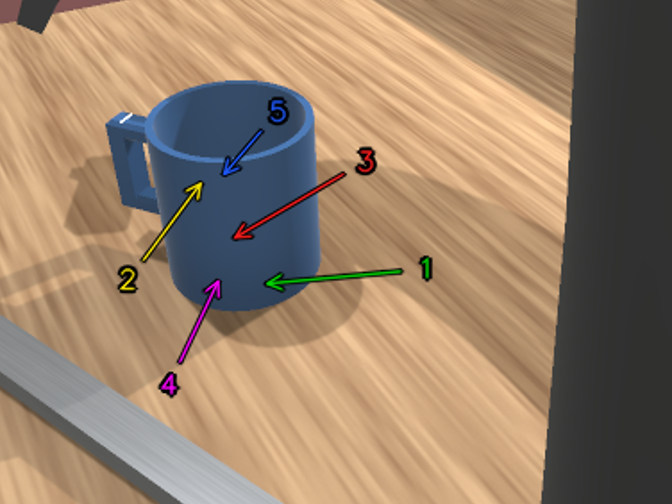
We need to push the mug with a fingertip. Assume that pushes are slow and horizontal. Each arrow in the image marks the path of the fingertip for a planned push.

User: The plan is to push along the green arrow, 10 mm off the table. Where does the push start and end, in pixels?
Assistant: From (400, 271) to (267, 283)

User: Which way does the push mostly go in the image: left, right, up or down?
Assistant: left

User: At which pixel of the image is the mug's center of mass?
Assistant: (228, 200)

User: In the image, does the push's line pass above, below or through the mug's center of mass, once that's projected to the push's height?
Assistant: Below it

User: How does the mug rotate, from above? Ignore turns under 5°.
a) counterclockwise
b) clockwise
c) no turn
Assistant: b
